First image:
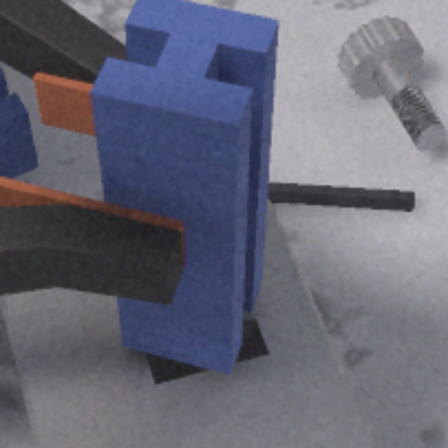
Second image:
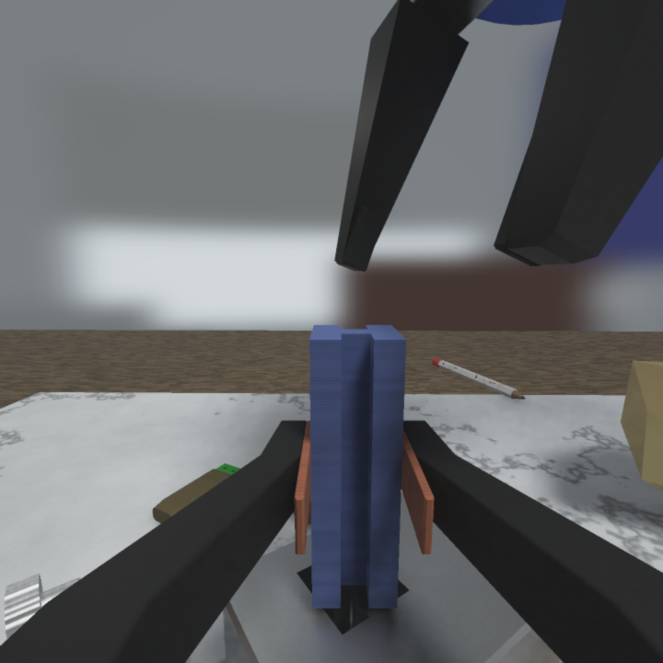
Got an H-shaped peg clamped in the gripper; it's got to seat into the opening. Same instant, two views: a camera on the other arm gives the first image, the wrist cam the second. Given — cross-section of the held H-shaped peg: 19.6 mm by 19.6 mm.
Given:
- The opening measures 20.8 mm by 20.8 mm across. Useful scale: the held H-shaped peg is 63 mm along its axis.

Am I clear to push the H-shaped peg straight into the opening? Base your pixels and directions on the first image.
Not yet. Turn the H-shaped peg 34.2 degrees anticlockwise, as seen from its upper end. Then slide it straight in.
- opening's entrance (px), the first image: (195, 320)
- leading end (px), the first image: (193, 314)
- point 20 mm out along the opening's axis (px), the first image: (194, 255)
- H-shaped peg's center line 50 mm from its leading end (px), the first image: (188, 122)
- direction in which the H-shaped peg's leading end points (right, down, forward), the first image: [0.02, 0.56, 0.83]
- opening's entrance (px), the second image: (351, 581)
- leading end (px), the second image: (352, 574)
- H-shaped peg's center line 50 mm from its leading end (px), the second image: (354, 386)
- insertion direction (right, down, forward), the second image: [0.00, 0.99, 0.17]
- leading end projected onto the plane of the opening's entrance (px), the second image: (352, 582)
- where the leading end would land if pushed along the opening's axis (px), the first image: (193, 321)

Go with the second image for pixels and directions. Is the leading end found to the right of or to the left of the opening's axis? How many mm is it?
right, 0.2 mm
